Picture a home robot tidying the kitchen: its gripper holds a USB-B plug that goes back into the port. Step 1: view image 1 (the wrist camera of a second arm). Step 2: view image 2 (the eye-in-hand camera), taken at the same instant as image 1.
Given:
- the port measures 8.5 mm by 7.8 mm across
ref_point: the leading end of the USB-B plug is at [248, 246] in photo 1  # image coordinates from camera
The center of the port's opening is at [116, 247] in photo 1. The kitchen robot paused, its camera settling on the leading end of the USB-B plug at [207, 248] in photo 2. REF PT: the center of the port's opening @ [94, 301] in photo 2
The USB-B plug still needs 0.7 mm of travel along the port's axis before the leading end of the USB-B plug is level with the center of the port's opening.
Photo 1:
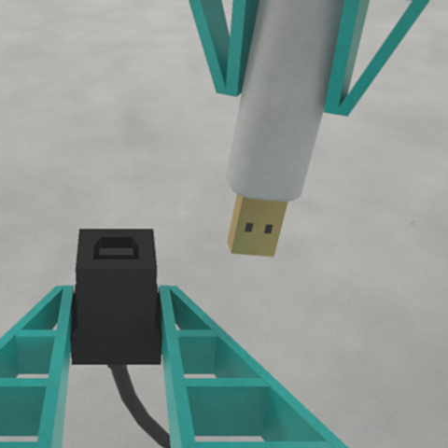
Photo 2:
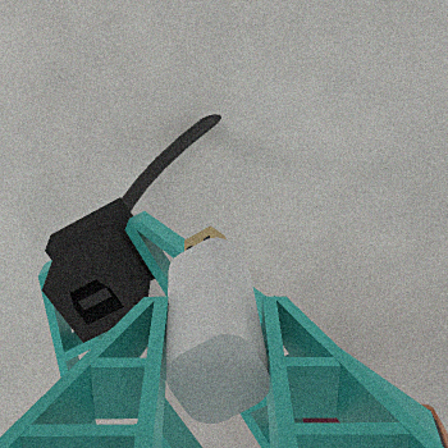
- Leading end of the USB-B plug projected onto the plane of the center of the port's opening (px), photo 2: [207, 246]
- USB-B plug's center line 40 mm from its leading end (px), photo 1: [300, 20]
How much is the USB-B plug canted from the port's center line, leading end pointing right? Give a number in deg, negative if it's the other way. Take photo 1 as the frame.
-5
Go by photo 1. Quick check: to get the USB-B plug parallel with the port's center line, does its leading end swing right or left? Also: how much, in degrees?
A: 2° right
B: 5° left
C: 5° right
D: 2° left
C
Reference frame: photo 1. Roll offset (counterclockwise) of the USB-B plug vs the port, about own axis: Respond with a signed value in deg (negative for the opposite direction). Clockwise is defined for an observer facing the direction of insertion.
0
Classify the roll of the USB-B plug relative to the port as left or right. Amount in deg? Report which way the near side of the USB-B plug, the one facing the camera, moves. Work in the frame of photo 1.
0°
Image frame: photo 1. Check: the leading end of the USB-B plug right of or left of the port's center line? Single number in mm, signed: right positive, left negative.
25
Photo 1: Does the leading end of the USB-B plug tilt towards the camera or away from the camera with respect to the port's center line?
Towards
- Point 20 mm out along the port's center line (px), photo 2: [79, 363]
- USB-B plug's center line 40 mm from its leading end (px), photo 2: [216, 353]
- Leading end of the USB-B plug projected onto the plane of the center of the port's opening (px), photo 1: [247, 249]
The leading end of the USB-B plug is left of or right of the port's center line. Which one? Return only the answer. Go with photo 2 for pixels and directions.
Right
